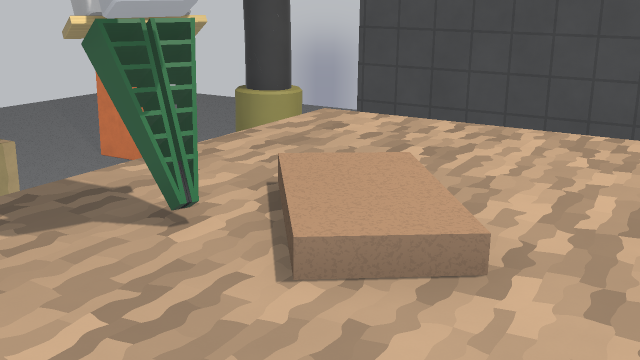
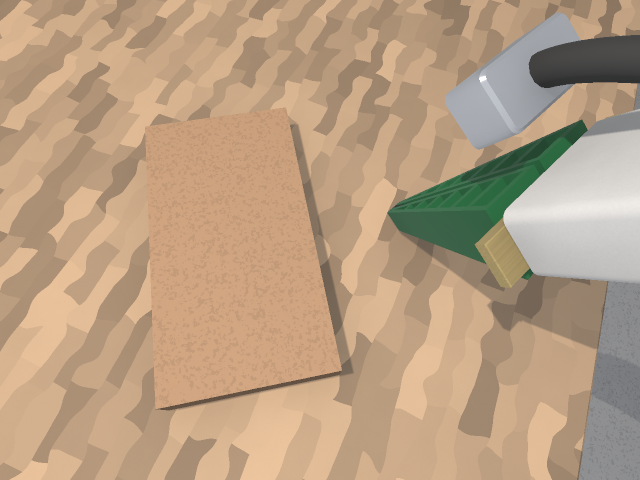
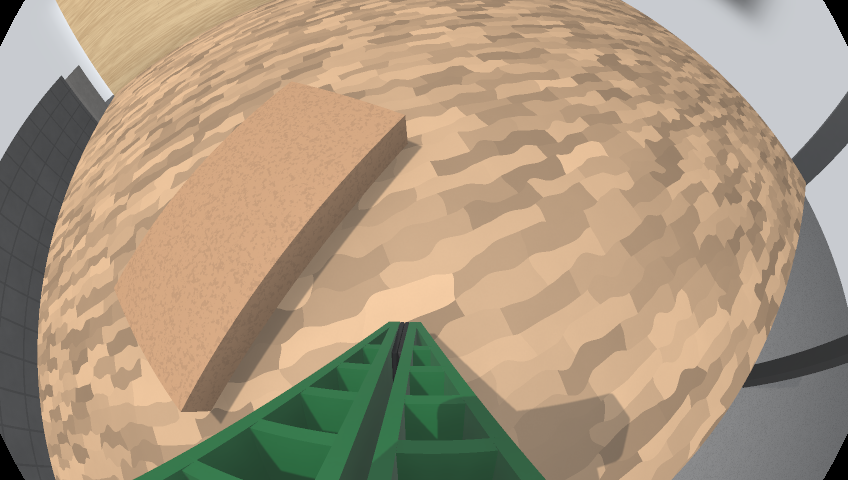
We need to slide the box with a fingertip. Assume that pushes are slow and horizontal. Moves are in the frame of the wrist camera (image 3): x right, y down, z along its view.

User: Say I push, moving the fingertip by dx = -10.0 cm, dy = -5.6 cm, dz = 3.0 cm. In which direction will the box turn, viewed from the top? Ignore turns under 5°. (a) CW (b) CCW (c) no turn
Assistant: c

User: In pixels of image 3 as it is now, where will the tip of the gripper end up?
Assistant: (236, 212)

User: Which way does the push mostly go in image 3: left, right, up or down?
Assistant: left
